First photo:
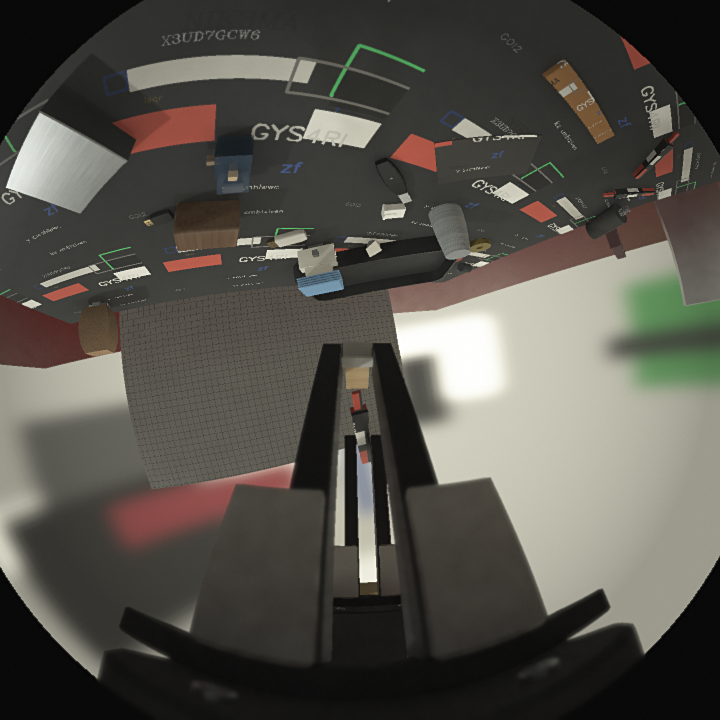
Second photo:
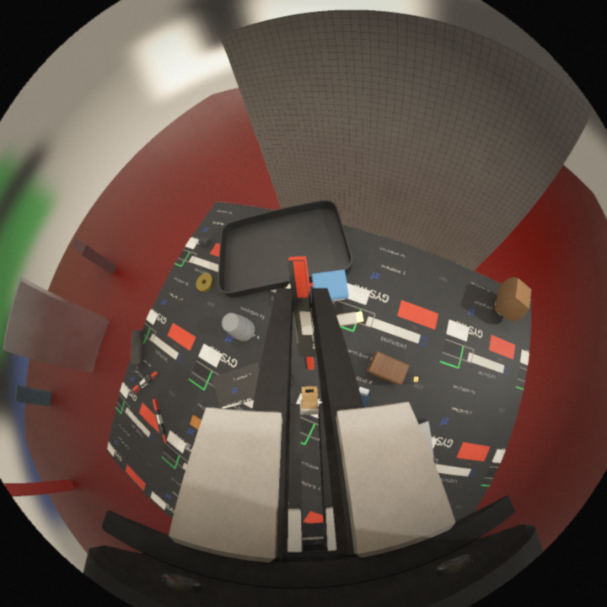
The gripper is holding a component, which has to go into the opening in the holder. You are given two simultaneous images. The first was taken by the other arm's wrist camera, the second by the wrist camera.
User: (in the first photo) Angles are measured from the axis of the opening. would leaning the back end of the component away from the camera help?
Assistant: yes
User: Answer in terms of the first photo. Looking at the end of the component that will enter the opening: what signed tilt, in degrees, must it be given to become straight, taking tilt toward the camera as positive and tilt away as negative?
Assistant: 6.9°
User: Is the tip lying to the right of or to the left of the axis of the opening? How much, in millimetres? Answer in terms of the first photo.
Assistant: 0 mm
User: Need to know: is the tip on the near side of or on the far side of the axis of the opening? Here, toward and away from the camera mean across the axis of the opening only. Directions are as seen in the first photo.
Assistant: far side
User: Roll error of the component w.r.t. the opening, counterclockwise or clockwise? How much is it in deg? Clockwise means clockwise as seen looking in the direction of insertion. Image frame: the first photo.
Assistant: Can't tell exactly from this view: somewhere between 17.0 degrees clockwise and 13.0 degrees counterclockwise. I'd look again from closer, or from another side.
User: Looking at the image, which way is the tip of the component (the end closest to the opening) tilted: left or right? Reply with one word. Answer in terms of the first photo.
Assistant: left
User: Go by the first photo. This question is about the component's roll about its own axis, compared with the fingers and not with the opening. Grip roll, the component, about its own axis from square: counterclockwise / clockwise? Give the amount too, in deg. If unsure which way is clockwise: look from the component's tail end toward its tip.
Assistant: Unclear from this view: somewhere between 33.0 degrees clockwise and 3.0 degrees clockwise. A closer look or another angle would help.
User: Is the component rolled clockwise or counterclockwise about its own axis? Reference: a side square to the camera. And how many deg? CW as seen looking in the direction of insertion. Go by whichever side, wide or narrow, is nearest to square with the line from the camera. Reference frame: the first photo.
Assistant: Unclear from this view: probably between 12.0 degrees clockwise and 18.0 degrees counterclockwise. A closer look or another angle would help.
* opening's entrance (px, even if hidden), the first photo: [357, 382]
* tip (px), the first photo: [356, 392]
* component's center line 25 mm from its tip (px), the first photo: [359, 417]
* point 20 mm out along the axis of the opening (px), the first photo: [356, 403]
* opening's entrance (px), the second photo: [309, 390]
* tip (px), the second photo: [310, 368]
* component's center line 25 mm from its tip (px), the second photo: [307, 344]
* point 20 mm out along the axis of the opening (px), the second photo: [310, 372]
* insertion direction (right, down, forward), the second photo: [0.01, 0.91, 0.42]
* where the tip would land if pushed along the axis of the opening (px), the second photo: [309, 384]
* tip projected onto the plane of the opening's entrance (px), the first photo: [356, 373]
